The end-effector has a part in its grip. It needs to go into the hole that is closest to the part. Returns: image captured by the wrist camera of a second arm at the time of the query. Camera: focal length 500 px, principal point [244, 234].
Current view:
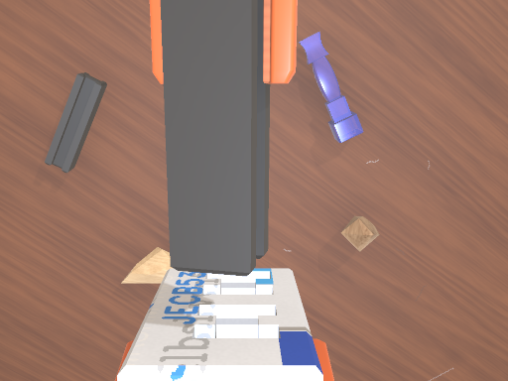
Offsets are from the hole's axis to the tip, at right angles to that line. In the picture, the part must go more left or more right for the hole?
More right
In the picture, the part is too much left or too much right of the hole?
Too much left
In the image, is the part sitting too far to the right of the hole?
No
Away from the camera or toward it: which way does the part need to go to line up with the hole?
away
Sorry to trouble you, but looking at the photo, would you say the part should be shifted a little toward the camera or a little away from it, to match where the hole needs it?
away
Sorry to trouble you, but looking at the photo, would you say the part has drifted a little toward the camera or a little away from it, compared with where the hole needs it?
toward
